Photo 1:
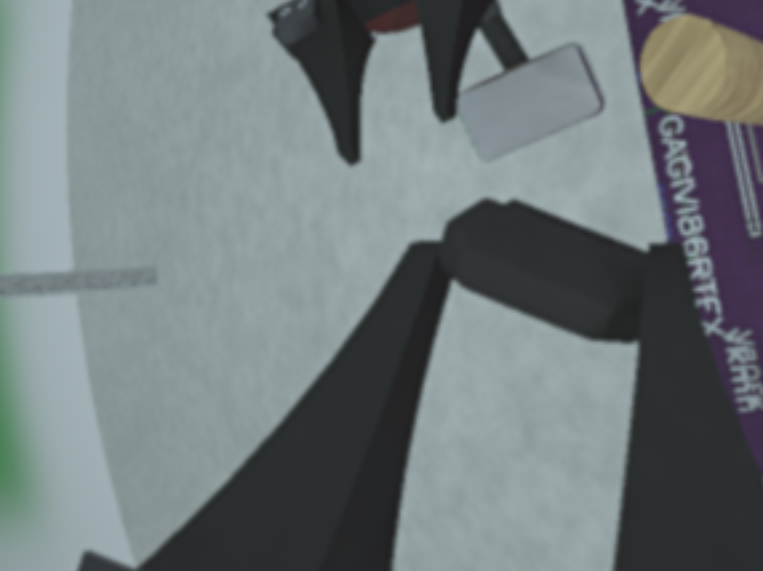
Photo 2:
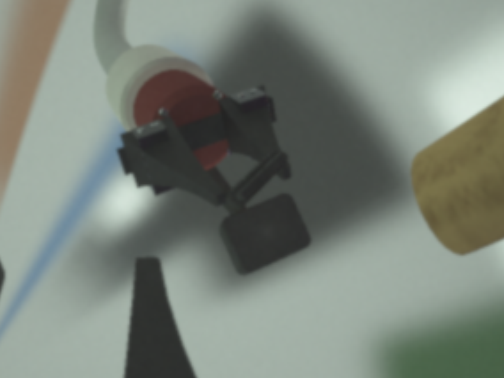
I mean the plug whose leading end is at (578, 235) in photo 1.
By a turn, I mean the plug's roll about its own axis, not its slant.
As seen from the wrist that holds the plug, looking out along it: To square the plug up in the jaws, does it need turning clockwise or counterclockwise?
Counterclockwise
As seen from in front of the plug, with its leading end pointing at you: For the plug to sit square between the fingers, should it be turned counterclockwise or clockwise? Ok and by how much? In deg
Clockwise, 22°
